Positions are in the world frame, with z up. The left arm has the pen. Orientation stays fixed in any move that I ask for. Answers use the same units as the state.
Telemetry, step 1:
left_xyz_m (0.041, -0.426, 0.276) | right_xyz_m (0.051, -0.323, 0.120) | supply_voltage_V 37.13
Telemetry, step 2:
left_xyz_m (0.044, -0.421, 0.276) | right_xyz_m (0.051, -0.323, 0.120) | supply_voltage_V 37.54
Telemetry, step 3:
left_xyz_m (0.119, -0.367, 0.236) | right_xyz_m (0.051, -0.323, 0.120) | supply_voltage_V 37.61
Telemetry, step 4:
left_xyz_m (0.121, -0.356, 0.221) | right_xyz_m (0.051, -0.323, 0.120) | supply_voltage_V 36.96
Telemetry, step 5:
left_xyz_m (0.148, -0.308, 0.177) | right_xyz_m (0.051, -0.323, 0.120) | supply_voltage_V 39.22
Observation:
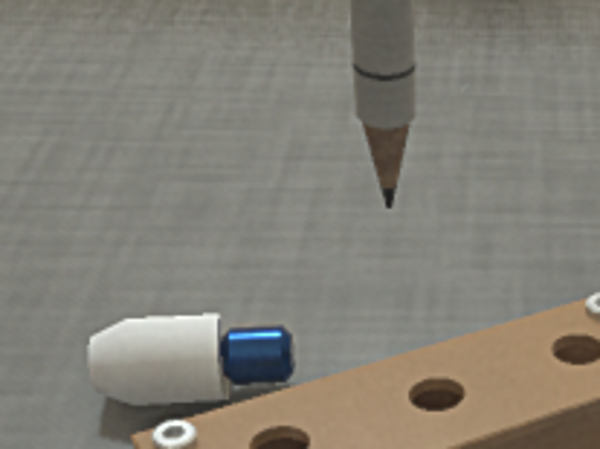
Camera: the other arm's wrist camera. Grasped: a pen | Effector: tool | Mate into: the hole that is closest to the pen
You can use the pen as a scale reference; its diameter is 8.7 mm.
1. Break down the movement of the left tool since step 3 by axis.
(0.029, 0.059, -0.059)

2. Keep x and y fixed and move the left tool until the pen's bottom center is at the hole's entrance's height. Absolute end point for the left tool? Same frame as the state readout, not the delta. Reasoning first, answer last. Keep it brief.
Now at (0.148, -0.308, 0.177)
Move by (0.000, 0.000, -0.034)
x: 0.148 + 0.000 = 0.148
y: -0.308 + 0.000 = -0.308
z: 0.177 - 0.034 = 0.143
Answer: (0.148, -0.308, 0.143)
